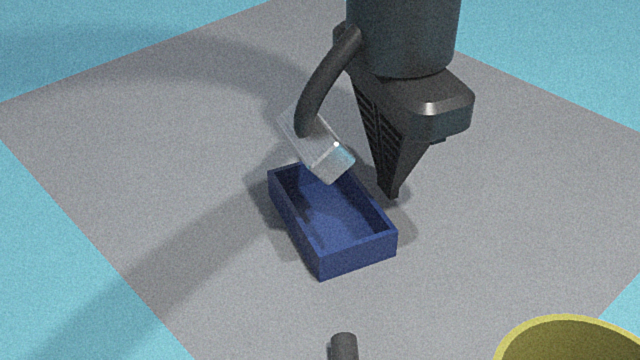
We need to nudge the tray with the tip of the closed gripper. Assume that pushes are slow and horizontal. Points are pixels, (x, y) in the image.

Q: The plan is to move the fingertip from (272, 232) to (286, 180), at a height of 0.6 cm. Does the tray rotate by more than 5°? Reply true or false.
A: true
